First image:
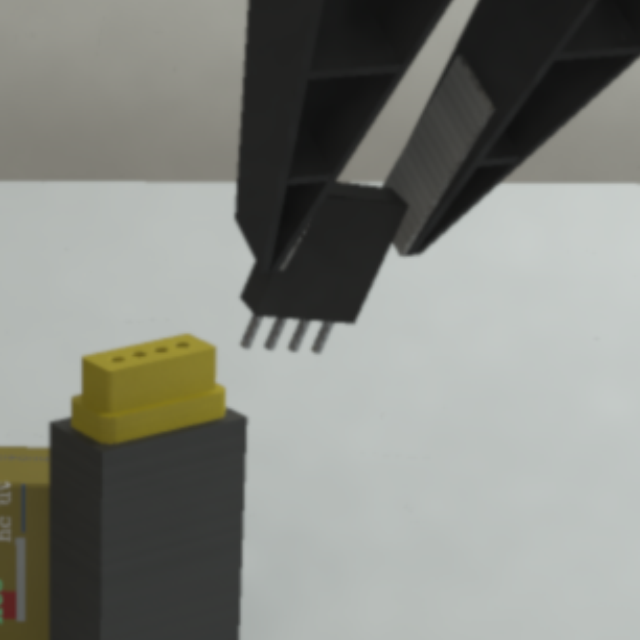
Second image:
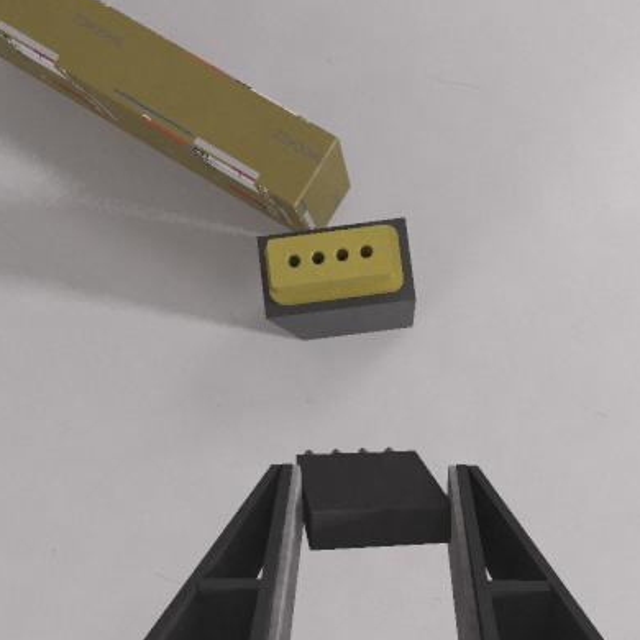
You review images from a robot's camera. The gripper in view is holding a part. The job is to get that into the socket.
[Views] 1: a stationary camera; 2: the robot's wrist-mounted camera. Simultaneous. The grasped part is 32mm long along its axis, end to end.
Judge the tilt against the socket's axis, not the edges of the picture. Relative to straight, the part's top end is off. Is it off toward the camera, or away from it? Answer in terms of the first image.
toward
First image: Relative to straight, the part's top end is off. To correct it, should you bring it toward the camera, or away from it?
away
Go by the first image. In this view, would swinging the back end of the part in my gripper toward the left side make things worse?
No
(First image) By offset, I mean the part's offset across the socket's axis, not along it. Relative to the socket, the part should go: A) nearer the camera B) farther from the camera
B
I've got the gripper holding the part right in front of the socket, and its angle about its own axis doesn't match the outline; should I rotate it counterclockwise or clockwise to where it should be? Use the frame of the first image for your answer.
Rotate it 7.4° counterclockwise.
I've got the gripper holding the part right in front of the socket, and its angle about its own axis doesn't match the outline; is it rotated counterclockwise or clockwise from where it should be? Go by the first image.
It's rotated 7.4° clockwise from where it should be.
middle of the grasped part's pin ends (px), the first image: (280, 348)
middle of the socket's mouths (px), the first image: (149, 351)
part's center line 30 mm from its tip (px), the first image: (345, 201)
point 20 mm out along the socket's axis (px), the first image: (151, 252)
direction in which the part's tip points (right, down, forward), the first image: [-0.29, 0.80, 0.53]
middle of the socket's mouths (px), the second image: (329, 256)
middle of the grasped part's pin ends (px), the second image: (349, 453)
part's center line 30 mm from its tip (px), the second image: (379, 521)
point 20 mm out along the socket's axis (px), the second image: (319, 235)
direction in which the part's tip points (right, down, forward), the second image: [-0.17, -0.18, 0.97]
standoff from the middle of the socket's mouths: 12.4 mm
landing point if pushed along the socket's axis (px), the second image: (353, 449)
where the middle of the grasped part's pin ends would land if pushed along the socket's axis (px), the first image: (278, 413)
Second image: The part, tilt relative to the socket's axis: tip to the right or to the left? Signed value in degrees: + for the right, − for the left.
-12.7
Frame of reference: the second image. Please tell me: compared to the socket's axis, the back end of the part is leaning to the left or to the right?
right
